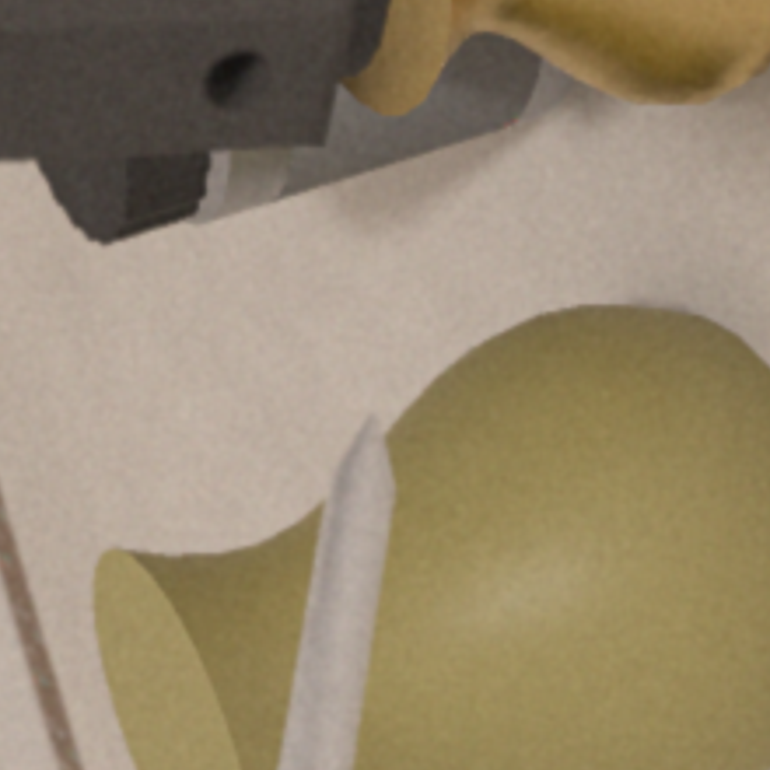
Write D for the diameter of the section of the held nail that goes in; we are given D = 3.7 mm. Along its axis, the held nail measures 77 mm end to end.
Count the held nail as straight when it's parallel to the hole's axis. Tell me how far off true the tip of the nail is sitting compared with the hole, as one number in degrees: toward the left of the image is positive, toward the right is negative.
-23°
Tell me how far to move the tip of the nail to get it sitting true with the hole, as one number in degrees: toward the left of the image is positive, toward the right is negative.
23°
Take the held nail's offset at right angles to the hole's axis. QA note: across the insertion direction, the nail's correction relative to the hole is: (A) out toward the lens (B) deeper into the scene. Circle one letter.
A
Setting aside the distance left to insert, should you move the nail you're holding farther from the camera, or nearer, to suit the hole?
Nearer
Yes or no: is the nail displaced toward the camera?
No
